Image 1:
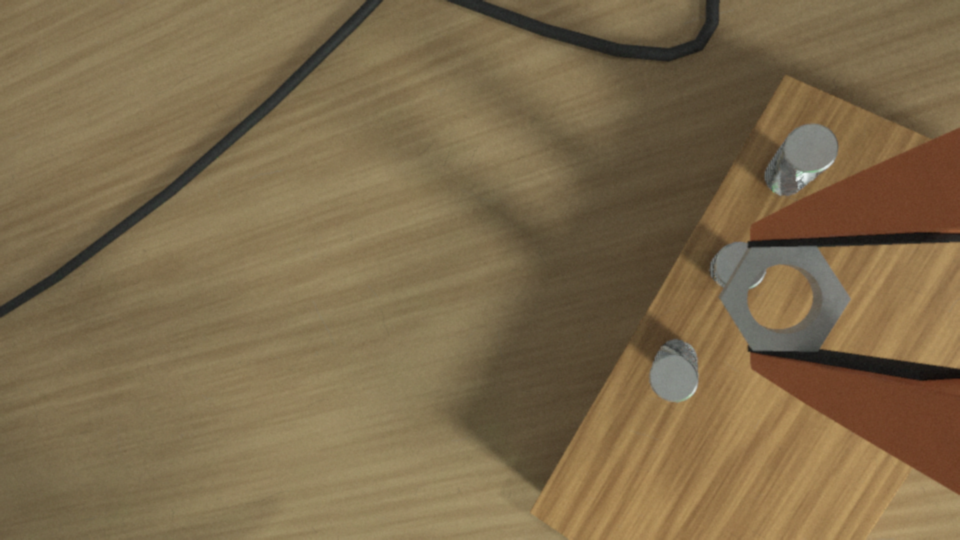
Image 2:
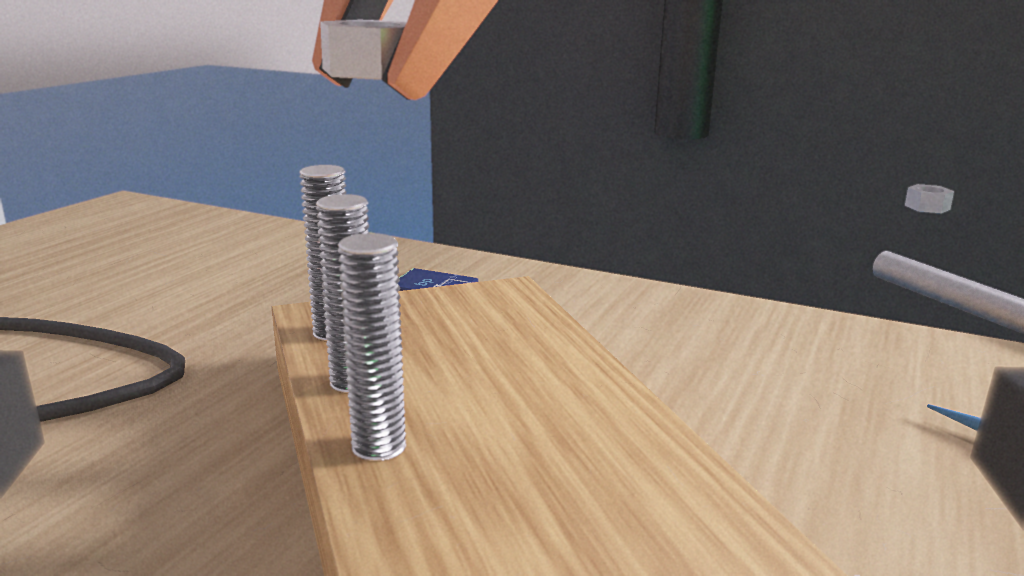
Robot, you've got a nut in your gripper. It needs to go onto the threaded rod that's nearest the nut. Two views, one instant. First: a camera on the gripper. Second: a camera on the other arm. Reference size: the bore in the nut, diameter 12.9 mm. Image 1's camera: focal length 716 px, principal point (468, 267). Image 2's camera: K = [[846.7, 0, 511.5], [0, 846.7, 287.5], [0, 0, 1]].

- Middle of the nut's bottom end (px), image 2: (371, 72)
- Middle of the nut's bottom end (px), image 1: (777, 296)
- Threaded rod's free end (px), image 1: (740, 266)
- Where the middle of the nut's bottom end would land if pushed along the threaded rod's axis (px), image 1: (763, 294)
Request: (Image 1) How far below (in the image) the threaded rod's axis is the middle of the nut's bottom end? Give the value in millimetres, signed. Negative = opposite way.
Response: +6.7
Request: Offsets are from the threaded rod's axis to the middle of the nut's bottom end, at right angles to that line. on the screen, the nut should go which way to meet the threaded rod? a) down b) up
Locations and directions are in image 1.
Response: b
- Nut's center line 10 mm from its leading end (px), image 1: (784, 298)
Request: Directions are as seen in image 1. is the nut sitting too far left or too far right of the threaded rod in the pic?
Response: too far right
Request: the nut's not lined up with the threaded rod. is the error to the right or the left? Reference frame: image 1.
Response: to the right
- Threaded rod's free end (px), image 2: (341, 200)
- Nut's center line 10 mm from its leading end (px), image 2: (369, 24)
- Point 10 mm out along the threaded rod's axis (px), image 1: (743, 265)
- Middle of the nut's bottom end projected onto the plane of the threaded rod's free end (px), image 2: (377, 201)
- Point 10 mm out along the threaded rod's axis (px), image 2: (339, 157)
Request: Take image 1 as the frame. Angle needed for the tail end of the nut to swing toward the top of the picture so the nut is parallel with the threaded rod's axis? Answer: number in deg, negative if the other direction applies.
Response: +1.0
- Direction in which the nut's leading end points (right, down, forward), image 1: [0.29, 0.00, 0.96]
